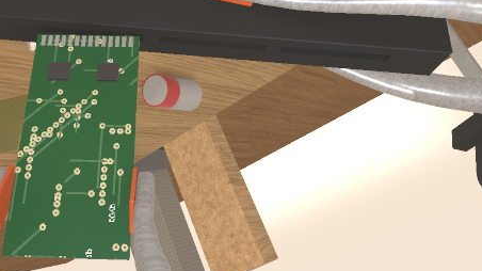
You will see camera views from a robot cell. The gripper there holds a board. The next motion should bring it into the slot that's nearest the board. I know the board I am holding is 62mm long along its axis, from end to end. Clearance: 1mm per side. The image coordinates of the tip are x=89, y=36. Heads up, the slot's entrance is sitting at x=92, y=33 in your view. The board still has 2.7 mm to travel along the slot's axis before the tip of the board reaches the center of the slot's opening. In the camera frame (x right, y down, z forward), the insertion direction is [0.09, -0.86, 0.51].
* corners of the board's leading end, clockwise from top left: x=37, y=33, x=139, y=35, x=139, y=38, x=38, y=36
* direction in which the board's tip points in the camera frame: [0.03, -0.83, 0.55]
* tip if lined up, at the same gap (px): x=90, y=41
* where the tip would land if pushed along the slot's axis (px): x=90, y=28

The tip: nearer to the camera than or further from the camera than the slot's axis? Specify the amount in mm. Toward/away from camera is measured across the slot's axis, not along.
nearer, 3 mm

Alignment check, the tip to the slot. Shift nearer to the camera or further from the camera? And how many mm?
further, 3 mm

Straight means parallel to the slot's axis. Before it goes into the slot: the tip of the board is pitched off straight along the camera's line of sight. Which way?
Away from the lens

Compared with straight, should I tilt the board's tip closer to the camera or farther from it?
Closer to the camera.
